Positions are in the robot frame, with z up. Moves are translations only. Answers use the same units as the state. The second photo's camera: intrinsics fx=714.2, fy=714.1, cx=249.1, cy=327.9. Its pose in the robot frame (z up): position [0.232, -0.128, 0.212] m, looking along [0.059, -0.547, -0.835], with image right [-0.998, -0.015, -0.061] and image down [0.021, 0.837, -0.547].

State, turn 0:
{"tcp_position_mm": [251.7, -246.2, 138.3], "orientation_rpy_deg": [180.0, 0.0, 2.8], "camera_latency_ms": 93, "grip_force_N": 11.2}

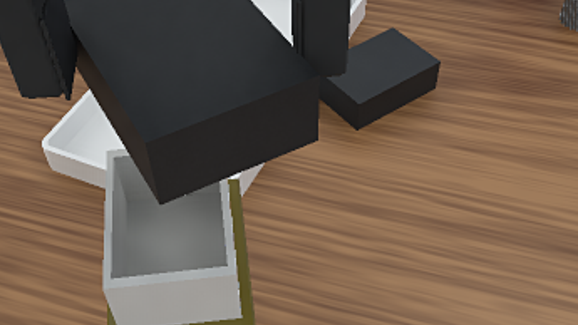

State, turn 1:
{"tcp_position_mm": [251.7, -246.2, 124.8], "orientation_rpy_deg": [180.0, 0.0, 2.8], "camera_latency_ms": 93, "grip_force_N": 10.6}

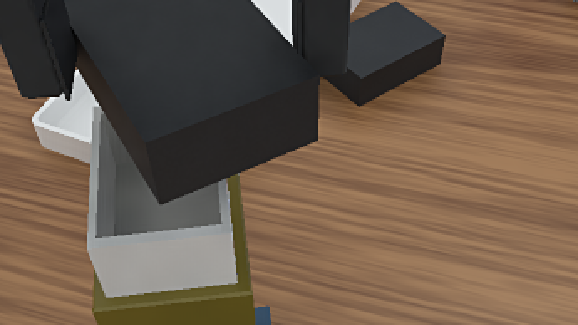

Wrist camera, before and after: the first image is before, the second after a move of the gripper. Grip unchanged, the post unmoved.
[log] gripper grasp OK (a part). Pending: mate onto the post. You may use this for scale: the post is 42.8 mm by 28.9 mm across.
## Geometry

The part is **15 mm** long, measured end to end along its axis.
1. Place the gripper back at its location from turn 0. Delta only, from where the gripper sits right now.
[0.0, 0.0, 13.5]
